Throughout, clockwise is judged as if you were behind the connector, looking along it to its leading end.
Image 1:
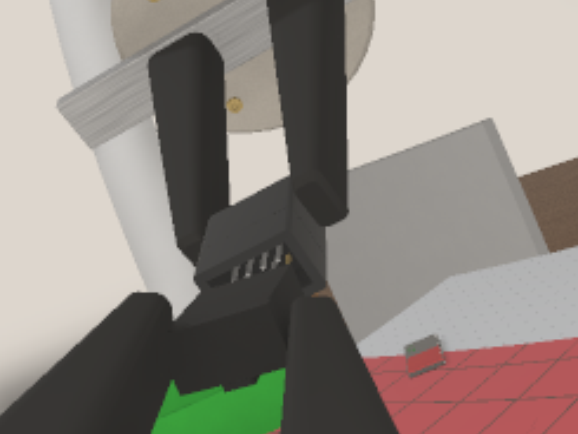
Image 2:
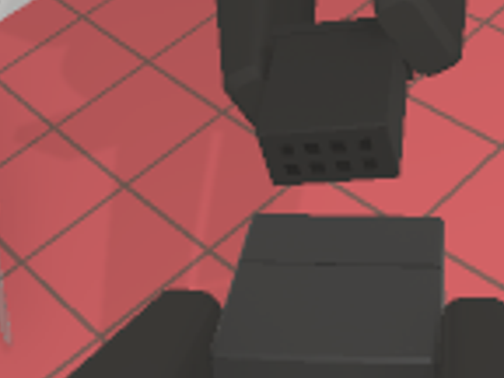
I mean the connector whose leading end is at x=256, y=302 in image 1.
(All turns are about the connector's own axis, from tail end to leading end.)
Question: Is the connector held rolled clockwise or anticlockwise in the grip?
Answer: anticlockwise
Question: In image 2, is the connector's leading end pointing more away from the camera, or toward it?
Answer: toward
